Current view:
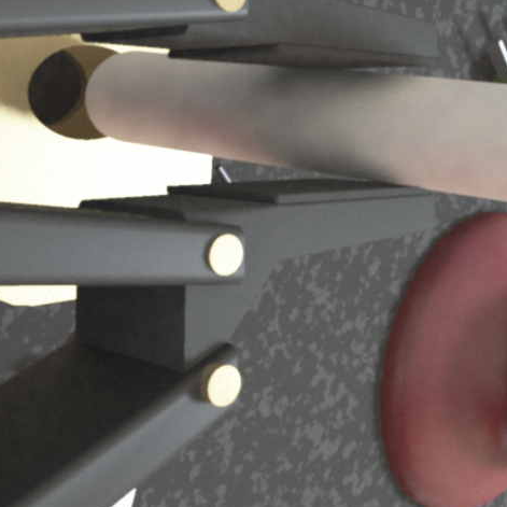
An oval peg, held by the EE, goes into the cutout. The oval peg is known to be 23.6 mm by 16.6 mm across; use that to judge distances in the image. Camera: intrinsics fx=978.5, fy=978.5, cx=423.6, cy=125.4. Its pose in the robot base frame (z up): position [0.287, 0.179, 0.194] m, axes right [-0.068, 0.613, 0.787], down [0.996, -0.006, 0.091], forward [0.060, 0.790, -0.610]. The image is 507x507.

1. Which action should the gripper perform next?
Tilt the oval peg's back end 10.1 deg nearer to the camera, pivoting on its leading end. Shift the oval peg 1.9 mm nearer to the camera. Then push it straight in.

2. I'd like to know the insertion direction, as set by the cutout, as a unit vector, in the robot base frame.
[0.00, 0.00, -1.00]

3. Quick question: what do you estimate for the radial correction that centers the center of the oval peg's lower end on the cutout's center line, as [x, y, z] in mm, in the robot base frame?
[0.1, -1.9, 0.0]

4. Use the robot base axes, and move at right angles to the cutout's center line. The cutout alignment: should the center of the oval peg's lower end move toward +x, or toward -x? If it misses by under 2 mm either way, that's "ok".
ok

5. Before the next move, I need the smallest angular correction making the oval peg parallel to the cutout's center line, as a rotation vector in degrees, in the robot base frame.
[10, -1, 0]

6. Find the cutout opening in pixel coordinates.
(90, 92)

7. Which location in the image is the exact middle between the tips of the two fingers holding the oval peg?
(377, 124)

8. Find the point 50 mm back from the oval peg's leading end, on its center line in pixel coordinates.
(371, 125)

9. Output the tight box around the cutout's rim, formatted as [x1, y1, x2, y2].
[27, 44, 146, 140]

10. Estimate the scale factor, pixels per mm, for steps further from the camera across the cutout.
4.8

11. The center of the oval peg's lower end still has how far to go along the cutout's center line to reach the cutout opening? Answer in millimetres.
9.8 mm

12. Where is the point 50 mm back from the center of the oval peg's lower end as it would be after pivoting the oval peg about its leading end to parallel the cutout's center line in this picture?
(337, 120)

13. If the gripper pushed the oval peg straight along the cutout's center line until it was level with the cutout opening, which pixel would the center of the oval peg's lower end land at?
(99, 92)
